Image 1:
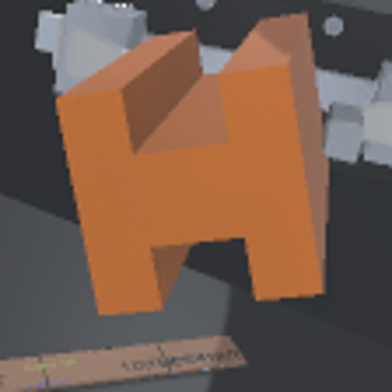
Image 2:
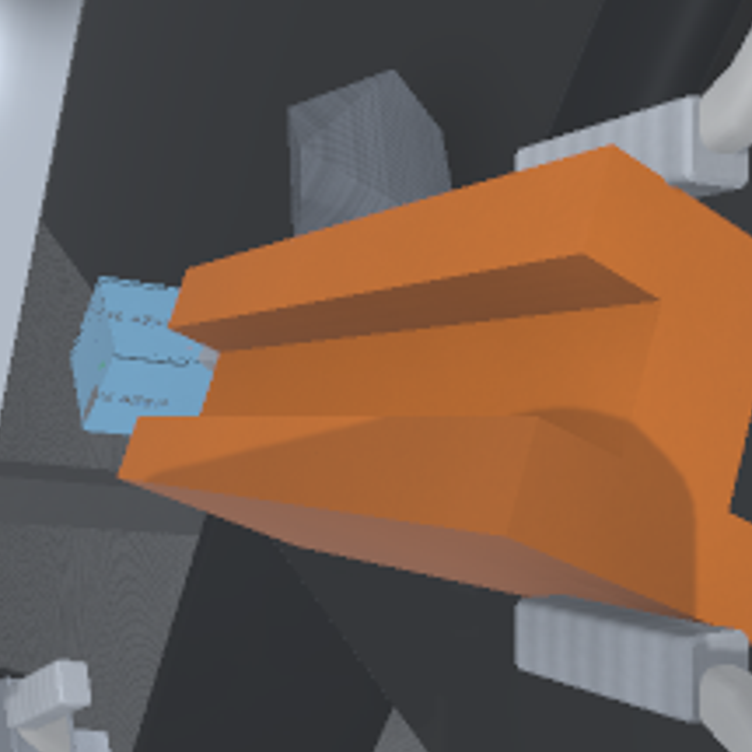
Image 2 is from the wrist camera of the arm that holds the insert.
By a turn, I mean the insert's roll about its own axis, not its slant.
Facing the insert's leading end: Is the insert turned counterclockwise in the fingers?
yes
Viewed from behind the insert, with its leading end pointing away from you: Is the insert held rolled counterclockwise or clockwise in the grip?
clockwise
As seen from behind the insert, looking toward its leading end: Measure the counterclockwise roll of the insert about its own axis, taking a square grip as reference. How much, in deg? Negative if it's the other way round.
-20
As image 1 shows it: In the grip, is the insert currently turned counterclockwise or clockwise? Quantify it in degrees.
20° counterclockwise
